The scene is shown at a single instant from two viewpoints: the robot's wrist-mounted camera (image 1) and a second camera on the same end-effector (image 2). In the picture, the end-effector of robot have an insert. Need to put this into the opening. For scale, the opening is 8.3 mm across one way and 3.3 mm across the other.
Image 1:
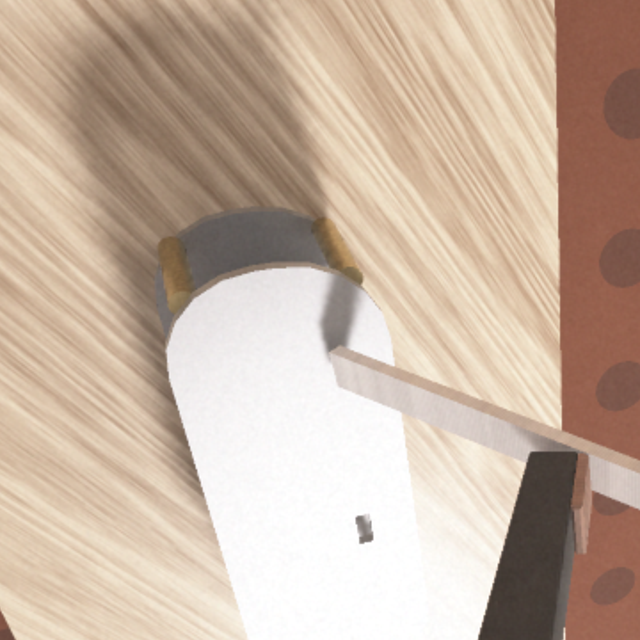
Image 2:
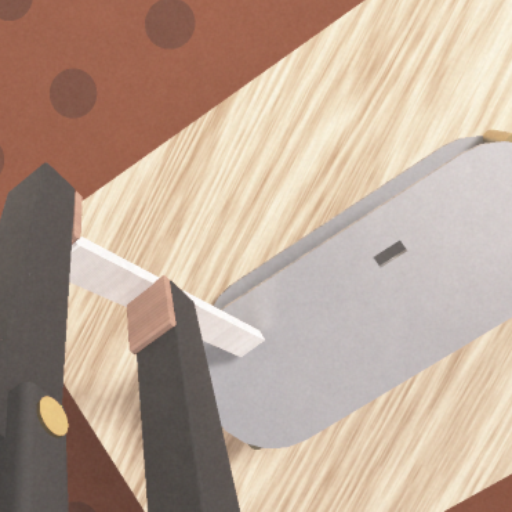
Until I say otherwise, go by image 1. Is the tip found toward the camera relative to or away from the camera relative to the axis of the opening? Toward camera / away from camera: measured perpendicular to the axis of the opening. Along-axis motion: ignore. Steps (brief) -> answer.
Image 1: tip at (337,365), opening at (364,528)
Image 2: tip at (250,344), opening at (390,254)
Let g be the gap along the axis, d the offset away from image 1's camera, and s the offset to the right in image 1
s ≈ 7.0 mm
In image 1 it looks -31.3 mm out along the axis: 0.65 g + 0.76 d - 0.02 s = -31.3
In image 2 it looks -42.7 mm across the axis (right is positive): 0.94 d - 0.34 s = -42.7
Solving: g = 2.2 mm, d = -42.9 mm
So: toward

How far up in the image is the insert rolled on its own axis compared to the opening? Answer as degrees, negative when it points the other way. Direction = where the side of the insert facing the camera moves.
-3

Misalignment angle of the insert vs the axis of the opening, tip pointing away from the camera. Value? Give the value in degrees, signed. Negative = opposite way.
-6

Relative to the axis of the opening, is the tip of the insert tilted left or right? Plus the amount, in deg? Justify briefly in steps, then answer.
Tip at (337,365)
50 mm back along its center line: (550,449)
If it were straight, that would be at (405,520)
The difference has a component of 166.9 px right
At about 6.17 px/mm, that's 166.9 / 6.17 = 27.1 mm
Its back end leans asin(27.1 / 50) = 33° that way, so its tip points left
So: left, 33°
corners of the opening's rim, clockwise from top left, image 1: (354,516), (369,512), (374,540), (359,544)
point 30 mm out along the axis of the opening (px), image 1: (399,619)
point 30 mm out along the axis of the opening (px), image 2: (403,283)
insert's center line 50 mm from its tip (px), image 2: (158,299)
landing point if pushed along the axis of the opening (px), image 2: (251,341)
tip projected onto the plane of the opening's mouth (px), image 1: (335,360)

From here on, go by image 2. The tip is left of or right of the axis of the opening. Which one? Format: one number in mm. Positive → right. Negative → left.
-35.9

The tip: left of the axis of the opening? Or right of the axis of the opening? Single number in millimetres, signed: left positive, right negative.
35.9
